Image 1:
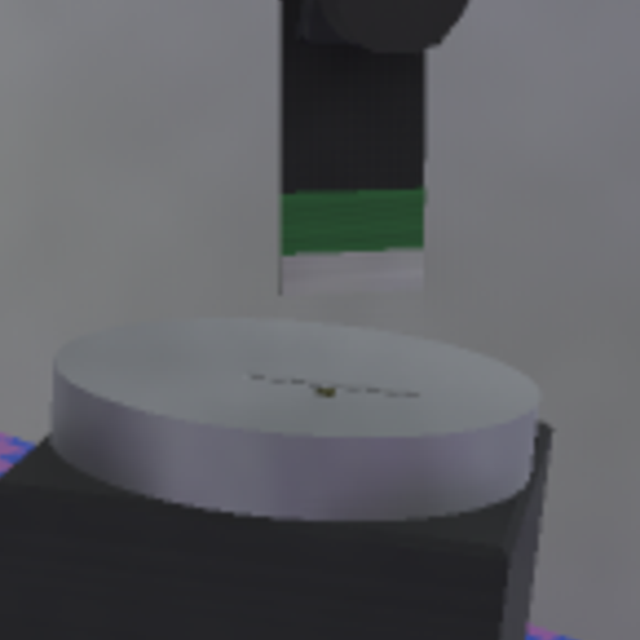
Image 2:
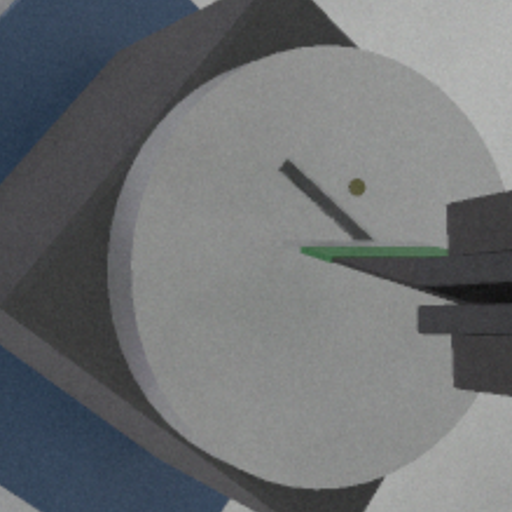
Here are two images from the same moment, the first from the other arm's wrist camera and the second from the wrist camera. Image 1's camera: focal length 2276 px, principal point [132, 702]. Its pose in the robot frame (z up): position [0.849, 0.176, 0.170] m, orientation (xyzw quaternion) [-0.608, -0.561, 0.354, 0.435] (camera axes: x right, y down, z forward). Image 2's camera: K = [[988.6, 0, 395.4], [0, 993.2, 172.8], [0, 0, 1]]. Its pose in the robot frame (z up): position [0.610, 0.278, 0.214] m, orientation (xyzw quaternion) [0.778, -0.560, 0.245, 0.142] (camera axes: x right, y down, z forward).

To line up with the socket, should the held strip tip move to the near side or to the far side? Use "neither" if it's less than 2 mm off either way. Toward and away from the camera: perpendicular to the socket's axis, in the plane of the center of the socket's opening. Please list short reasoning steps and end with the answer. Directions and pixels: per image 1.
Image 1: tip at [352, 292], socket at [332, 385]
Image 2: tip at [350, 243], socket at [337, 213]
Let g be the gap along the axis, d the offset away from image 1's camera, and s the offset to the right in image 1
s ≈ 1.2 mm
In image 1 it looks 9.4 mm out along the axis: 0.97 g + 0.23 d = 9.4
In image 2 it looks 3.2 mm across the axis (down is positive): 0.84 d - 0.55 s = 3.2
Solving: g = 8.6 mm, d = 4.6 mm
Answer: Near side
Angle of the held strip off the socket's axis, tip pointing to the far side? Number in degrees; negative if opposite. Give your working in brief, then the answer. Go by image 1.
If it were straight, the held strip would be seen about 79° from end-on
It's seen about 85° from end-on
Its back end leans 85 - 79 = 6° to the far side, so its tip points to the near side
Answer: -6
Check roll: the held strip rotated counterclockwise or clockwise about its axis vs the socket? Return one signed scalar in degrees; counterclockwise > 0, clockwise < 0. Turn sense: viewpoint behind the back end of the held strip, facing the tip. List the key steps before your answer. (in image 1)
Across its tip, its midline runs from [282, 296] to [421, 288]
Matched to the socket, that would run from [274, 291] to [432, 292]
So it's rolled about 38° counterclockwise
Answer: 38
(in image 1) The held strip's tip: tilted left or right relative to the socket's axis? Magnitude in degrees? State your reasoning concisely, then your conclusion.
Tip at [352, 292]
20 mm back along its center line: [354, 87]
If it were straight, that would be at [372, 89]
The difference has a component of 17.9 px left
At about 10.2 px/mm, that's 17.9 / 10.2 = 1.8 mm
Its back end leans asin(1.8 / 20) = 5° that way, so its tip points right
Answer: Right, 5°
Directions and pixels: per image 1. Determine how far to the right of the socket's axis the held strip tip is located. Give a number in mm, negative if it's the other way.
1.2
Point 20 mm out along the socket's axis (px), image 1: [351, 184]
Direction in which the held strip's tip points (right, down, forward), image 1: [0.02, 0.97, 0.25]
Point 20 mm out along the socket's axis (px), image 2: [439, 209]
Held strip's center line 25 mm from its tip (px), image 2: [504, 288]
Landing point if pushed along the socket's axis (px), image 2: [312, 243]
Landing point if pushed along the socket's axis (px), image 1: [345, 375]
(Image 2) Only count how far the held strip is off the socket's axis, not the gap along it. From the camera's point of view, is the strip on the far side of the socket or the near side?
The near side
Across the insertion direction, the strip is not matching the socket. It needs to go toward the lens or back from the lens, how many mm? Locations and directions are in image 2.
Back from the lens, 3.3 mm.
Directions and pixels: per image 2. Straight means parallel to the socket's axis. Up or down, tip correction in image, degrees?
Down 8°
